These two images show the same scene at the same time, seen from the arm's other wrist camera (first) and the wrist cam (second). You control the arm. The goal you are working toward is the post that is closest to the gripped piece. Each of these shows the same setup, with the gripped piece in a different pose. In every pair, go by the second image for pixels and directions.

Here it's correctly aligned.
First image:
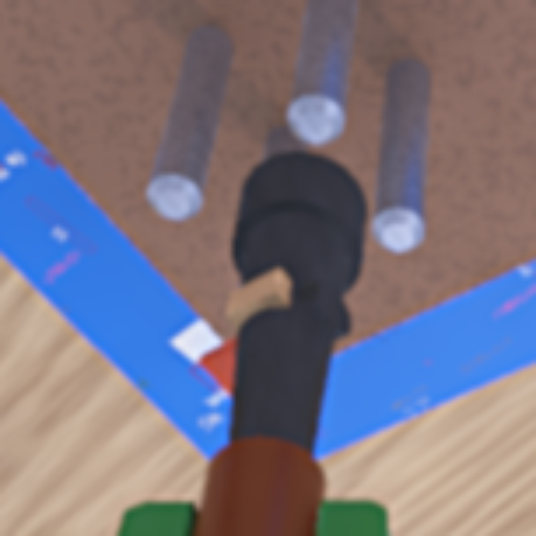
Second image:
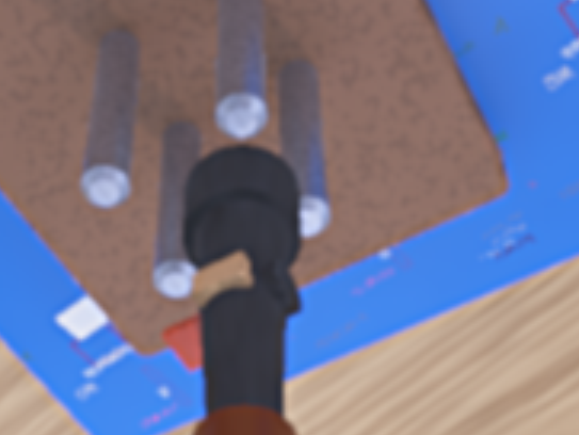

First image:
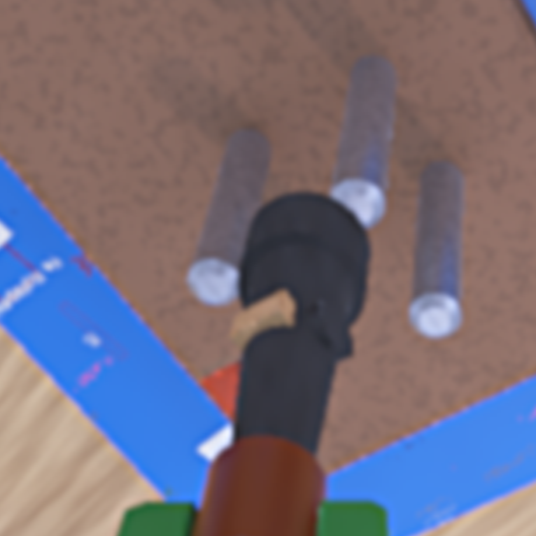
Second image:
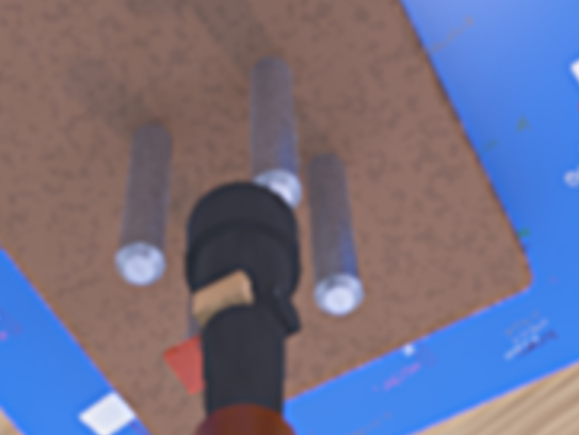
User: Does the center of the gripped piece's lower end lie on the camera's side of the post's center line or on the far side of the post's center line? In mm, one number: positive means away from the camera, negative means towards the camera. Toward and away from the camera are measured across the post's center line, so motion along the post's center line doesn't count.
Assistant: -1.8
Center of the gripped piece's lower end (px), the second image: [242, 231]
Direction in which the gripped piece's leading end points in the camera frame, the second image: [-0.01, -0.67, 0.74]
